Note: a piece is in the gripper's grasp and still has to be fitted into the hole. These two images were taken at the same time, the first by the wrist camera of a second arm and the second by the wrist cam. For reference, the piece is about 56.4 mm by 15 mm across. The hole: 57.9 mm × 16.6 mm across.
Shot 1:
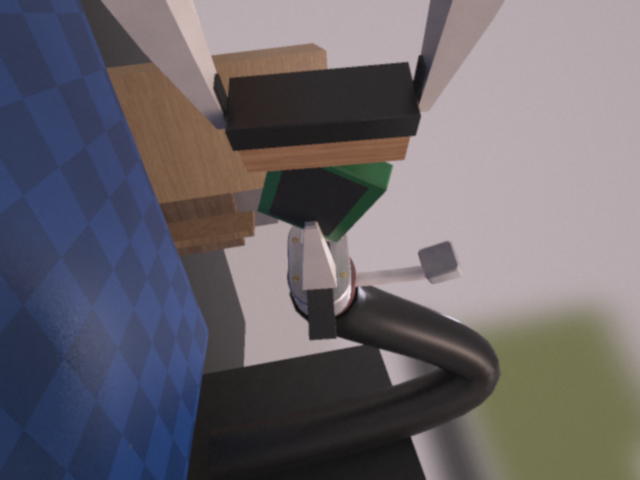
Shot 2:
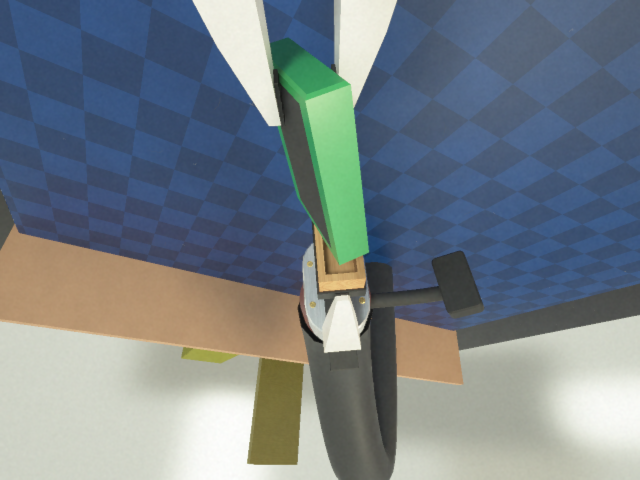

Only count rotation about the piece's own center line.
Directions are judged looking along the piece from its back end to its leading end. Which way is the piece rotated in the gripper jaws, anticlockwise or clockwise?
anticlockwise
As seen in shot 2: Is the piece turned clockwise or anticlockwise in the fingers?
anticlockwise
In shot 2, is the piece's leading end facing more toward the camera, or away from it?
away
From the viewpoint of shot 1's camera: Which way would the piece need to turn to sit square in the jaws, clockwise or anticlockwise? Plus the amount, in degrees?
anticlockwise, 19°
